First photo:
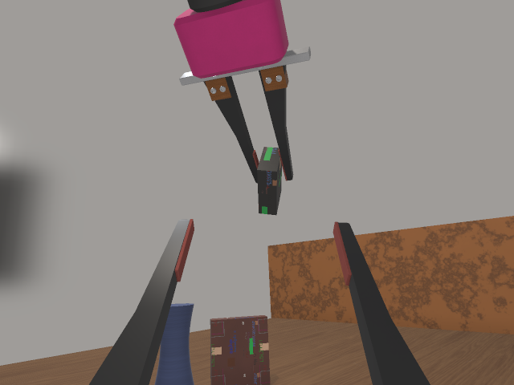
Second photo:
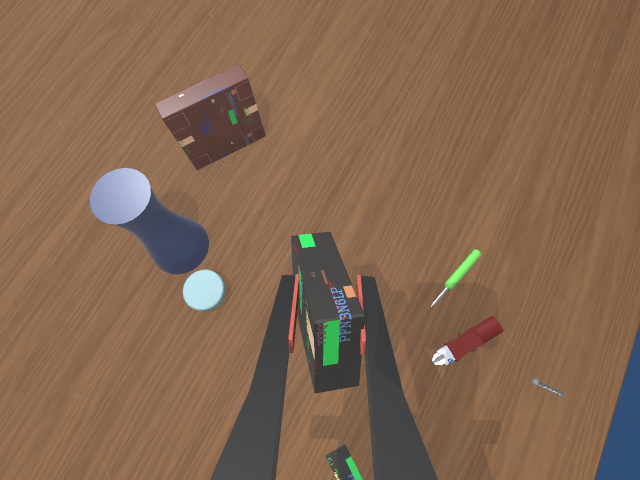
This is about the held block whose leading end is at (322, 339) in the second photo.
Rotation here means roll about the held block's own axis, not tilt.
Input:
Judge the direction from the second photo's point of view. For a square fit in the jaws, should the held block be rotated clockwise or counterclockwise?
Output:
Clockwise
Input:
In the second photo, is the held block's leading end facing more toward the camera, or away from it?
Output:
Away
